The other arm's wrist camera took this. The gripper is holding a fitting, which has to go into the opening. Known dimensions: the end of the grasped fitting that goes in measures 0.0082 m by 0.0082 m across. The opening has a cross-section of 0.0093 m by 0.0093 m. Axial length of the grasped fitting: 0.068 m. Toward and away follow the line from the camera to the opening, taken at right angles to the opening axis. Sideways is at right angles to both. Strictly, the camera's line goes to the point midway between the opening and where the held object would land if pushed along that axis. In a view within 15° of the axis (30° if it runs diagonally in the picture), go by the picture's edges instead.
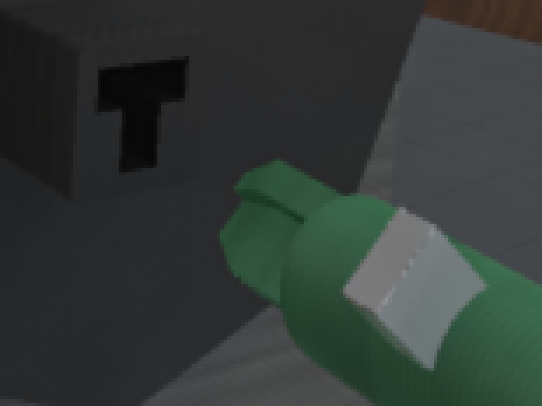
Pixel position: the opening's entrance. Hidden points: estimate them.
[141, 116]
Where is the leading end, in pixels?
[243, 214]
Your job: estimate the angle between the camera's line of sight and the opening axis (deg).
41°
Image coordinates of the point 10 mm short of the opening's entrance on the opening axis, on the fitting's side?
[217, 154]
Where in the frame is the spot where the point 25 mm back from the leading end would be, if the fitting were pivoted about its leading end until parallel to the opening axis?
[517, 362]
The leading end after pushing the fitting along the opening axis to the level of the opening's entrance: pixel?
[136, 156]
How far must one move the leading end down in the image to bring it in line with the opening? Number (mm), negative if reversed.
-3
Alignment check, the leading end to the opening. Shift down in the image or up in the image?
up
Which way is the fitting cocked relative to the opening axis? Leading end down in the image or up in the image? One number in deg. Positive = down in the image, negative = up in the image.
-3
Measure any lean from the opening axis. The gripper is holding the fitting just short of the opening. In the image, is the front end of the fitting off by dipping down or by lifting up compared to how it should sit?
up
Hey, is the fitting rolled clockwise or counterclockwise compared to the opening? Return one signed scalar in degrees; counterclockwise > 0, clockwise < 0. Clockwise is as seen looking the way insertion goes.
-42
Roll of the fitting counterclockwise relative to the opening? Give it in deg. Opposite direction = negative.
-42
